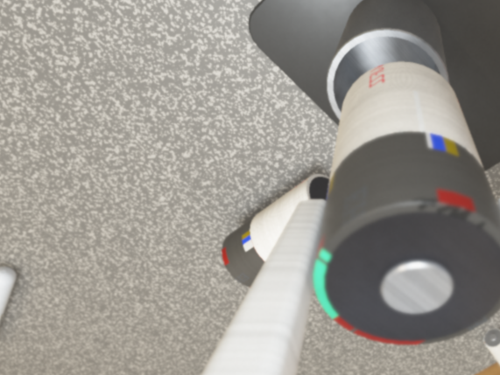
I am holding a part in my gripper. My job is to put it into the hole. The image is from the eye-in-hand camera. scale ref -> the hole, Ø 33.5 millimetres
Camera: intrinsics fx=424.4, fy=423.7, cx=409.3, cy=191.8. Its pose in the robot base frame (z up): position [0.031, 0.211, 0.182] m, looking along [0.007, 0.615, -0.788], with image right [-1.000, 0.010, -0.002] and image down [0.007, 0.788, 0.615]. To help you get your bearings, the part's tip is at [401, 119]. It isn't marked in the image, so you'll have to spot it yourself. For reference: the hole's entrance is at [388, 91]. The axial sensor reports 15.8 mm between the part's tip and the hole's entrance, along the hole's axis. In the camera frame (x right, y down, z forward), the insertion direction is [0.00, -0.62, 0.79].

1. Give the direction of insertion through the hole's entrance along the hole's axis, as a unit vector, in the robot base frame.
[0.00, 0.00, -1.00]

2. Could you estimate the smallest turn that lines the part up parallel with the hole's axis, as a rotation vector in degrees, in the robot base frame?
[-3, 3, 0]

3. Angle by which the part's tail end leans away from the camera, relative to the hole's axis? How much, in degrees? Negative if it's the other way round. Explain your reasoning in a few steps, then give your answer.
Tip at [401, 119]
50 mm back along its center line: [412, 239]
If it were straight, that would be at [396, 248]
The difference has a component of 9.8 px closer to the camera
At about 3.87 px/mm, that's 9.8 / 3.87 = 2.5 mm
Its tail end leans asin(2.5 / 50) = 3° that way, so its tip points farther from the camera
Answer: -3

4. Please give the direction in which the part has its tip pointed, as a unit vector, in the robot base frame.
[0.06, 0.05, -1.00]

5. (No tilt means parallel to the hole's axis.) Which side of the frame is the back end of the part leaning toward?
Right

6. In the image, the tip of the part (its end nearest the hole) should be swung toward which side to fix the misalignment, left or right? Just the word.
right

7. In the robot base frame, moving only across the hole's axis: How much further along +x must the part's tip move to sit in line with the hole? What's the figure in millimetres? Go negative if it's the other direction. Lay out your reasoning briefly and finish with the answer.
Move right ≈ -4.3 mm, along [-1.00, 0.09, 0.00]
Move farther from the camera ≈ -0.8 mm, along [0.09, 1.00, 0.00]
x: -4.3 × -1.0 + -0.8 × 0.09 = 4.2 mm
Answer: 4.2
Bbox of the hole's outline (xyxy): [333, 36, 442, 138]
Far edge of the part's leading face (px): [397, 169]
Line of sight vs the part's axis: 26°
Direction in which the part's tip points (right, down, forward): [-0.06, -0.58, 0.81]
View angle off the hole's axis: 25°
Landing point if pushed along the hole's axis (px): [401, 95]
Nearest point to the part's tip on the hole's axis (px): [385, 116]
